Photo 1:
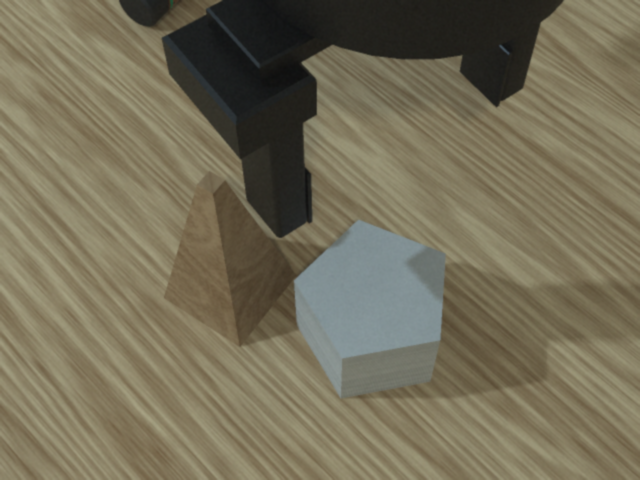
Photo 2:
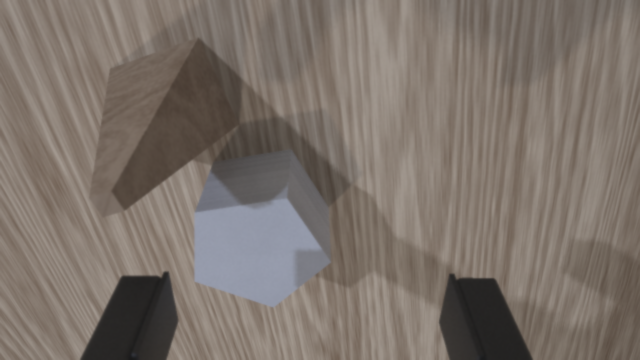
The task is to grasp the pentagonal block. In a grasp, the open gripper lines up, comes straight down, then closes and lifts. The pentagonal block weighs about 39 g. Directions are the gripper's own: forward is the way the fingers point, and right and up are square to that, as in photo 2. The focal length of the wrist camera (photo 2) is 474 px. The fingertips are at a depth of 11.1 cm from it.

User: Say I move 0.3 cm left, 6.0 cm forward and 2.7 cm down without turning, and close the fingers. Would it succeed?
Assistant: No.

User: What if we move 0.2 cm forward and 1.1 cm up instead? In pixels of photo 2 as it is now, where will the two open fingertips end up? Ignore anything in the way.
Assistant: (169, 253) and (448, 256)

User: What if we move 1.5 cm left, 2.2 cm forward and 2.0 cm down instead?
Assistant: (150, 291) and (364, 292)
